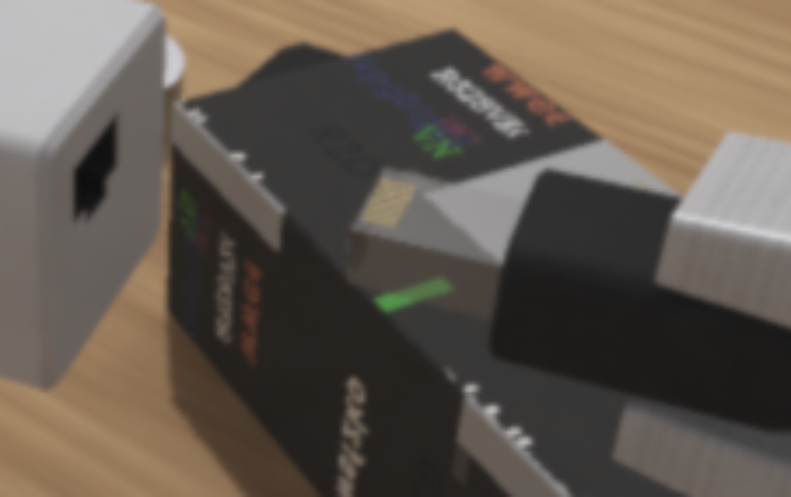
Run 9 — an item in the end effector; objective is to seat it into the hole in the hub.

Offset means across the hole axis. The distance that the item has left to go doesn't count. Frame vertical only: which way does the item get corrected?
Toward the bottom
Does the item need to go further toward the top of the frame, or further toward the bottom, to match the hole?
Further toward the bottom
